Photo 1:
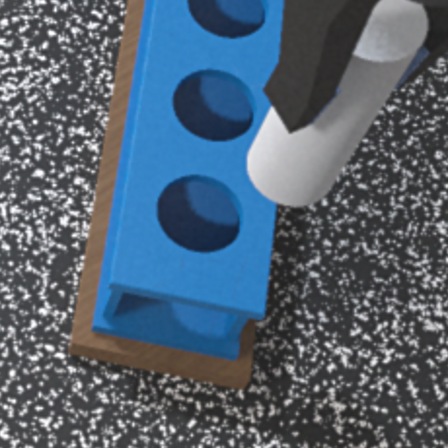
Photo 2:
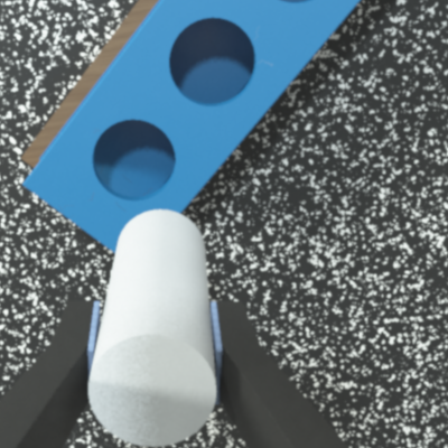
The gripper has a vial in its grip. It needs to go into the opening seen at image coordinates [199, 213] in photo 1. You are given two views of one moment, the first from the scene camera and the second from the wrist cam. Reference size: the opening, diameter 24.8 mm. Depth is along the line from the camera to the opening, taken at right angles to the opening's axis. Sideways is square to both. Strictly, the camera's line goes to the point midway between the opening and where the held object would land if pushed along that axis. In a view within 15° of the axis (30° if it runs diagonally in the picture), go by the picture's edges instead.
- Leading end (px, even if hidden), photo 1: (289, 169)
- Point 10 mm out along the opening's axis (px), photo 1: (207, 197)
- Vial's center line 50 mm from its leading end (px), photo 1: (346, 69)
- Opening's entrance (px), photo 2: (134, 160)
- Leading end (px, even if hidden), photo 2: (161, 250)
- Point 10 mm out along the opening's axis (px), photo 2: (132, 169)
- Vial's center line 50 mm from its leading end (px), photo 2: (155, 336)
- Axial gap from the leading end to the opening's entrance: 42.1 mm
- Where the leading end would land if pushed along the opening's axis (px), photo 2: (164, 202)
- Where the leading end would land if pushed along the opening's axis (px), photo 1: (251, 237)
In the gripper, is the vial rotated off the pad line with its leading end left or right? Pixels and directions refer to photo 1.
Right
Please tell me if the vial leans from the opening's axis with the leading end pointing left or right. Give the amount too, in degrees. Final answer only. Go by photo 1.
0°
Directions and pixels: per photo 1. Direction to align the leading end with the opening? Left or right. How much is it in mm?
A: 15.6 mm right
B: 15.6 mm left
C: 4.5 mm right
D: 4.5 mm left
B
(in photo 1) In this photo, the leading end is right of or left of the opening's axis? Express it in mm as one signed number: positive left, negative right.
-15.6
